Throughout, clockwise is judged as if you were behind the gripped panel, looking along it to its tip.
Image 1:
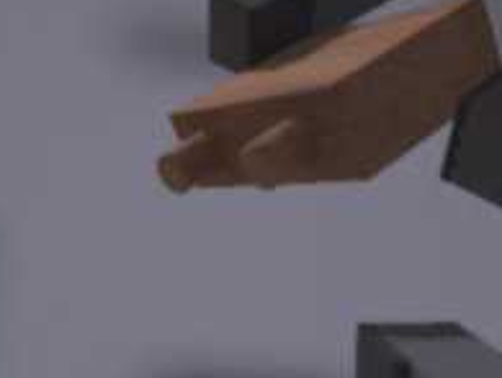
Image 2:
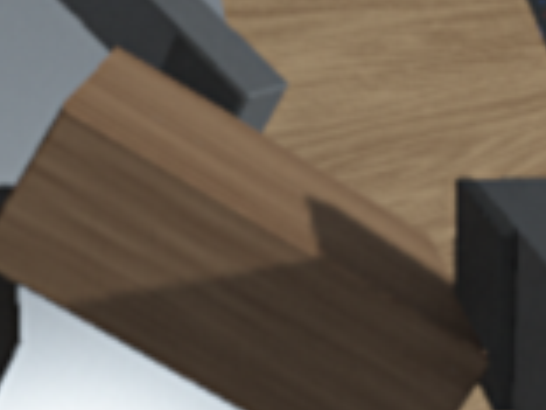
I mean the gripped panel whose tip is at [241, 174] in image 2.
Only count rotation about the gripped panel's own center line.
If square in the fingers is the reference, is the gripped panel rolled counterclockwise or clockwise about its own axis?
clockwise

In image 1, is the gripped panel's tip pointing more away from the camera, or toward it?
toward
